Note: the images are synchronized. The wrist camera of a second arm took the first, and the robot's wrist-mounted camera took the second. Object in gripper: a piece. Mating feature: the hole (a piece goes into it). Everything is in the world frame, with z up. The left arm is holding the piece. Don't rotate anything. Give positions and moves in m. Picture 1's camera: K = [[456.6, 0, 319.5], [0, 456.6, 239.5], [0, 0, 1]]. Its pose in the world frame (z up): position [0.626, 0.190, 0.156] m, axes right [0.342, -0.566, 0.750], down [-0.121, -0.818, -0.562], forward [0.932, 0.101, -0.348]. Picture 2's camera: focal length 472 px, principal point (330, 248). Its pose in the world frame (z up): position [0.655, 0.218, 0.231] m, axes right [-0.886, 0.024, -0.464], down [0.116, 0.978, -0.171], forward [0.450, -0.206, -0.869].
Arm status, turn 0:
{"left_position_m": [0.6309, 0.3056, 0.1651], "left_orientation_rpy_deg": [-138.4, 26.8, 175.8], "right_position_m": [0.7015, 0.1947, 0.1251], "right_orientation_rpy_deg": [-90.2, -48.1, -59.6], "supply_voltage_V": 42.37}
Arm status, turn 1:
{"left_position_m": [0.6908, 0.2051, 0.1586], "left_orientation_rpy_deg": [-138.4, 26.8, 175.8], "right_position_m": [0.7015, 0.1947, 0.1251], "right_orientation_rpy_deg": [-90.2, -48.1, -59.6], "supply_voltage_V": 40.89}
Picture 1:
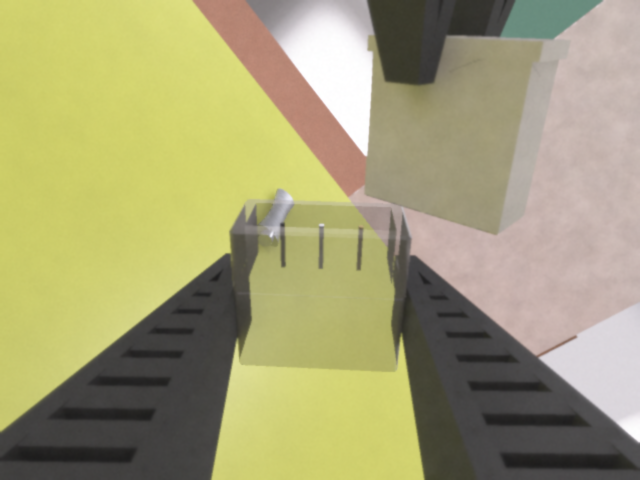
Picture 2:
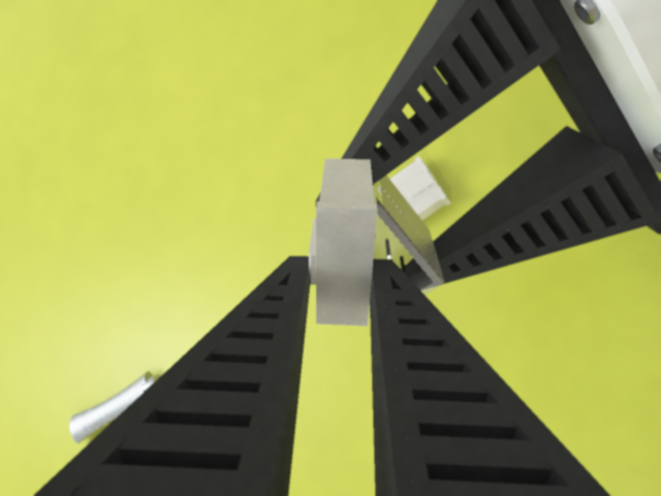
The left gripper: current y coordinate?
0.2051 m
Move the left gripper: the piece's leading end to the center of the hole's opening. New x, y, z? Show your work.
Now at [0.6908, 0.2051, 0.1586]
Move by [-0.0035, 0.0089, -0.0144]
x: 0.6908 - 0.0035 = 0.6873
y: 0.2051 + 0.0089 = 0.2140
z: 0.1586 - 0.0144 = 0.1442
=> [0.6873, 0.2140, 0.1442]
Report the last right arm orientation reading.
[-90.2, -48.1, -59.6]
